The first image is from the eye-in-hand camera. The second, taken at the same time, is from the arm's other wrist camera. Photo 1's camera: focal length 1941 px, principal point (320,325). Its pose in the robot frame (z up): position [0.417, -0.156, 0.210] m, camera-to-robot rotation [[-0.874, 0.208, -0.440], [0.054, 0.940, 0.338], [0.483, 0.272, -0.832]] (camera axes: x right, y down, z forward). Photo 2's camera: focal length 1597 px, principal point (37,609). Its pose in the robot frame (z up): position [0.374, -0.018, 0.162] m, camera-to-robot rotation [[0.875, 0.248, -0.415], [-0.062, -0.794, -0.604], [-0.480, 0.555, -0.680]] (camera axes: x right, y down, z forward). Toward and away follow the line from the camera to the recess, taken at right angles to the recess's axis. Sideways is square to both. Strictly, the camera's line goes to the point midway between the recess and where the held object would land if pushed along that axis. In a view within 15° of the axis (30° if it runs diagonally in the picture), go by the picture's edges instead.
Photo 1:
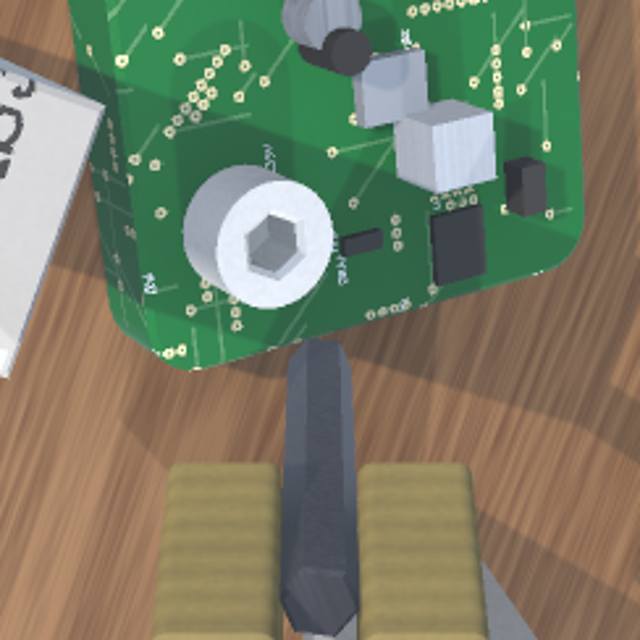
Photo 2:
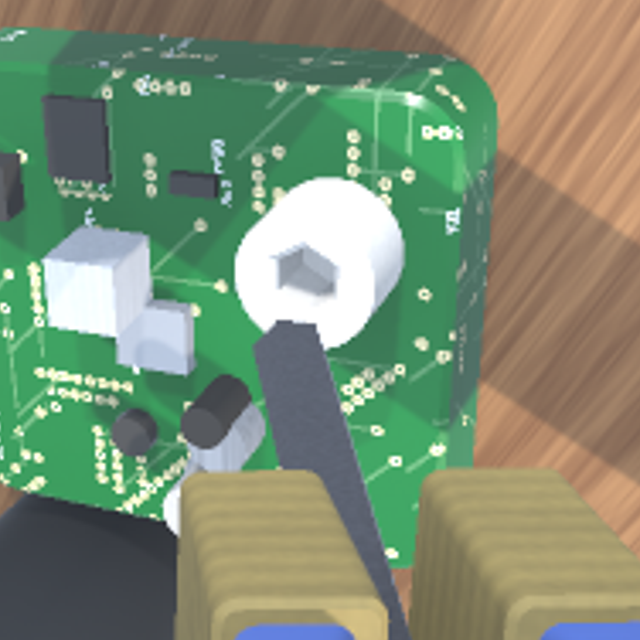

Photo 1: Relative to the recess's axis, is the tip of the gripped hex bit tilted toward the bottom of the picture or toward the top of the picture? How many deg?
16° up
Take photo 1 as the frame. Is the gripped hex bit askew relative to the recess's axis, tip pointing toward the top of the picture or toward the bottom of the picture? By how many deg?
16° up
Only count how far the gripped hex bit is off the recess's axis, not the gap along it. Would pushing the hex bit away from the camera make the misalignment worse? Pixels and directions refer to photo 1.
No
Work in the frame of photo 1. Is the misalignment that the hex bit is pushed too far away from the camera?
No
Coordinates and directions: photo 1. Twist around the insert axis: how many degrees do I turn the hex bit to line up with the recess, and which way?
17°, clockwise
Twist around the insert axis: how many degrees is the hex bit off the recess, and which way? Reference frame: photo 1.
17°, counterclockwise
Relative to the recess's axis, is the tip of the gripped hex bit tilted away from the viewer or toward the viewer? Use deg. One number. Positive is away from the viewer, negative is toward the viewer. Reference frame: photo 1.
24
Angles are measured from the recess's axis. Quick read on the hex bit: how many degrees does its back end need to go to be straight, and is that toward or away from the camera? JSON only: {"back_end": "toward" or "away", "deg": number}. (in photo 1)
{"back_end": "away", "deg": 24}
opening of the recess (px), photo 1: (275,245)
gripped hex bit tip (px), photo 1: (319,364)
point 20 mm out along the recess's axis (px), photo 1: (364,290)
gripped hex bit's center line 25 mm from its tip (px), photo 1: (319,460)
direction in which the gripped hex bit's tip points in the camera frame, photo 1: [0.00, -0.33, 0.94]
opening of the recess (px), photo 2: (303,282)
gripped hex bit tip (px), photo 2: (288,348)
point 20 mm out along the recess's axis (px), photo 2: (223,372)
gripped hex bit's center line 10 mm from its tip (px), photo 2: (304,407)
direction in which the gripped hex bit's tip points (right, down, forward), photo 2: [0.00, -0.61, 0.79]
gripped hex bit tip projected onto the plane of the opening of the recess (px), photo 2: (378,242)
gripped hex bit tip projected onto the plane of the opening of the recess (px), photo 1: (220,304)
